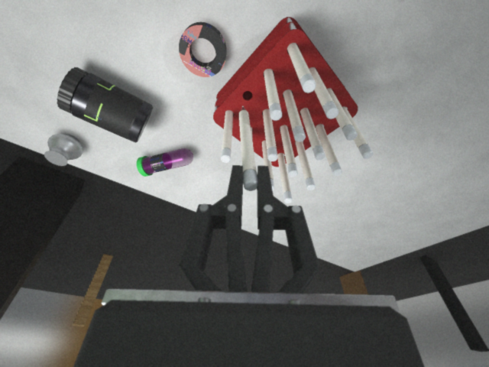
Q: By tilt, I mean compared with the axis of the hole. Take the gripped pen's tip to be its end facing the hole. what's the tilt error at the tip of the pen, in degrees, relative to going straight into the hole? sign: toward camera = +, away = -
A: -6°
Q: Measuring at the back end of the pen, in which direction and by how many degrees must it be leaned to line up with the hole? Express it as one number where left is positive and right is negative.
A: +3°
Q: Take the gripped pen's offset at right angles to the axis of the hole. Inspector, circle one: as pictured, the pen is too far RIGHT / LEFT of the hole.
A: Left
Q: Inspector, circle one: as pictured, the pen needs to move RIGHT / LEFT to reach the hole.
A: Right
